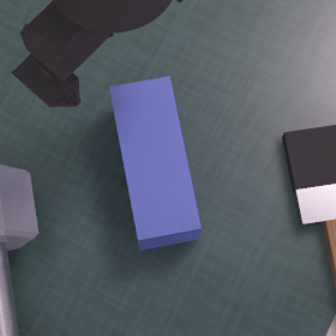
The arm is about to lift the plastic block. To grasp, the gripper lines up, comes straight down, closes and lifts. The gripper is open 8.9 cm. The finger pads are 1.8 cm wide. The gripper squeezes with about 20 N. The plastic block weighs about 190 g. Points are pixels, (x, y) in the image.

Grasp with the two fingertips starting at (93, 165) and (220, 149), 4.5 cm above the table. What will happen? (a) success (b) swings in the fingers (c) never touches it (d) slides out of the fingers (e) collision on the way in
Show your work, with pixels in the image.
Way in: clear.
Between the pads: nothing. They close 0.3 cm short of it.
Answer: c
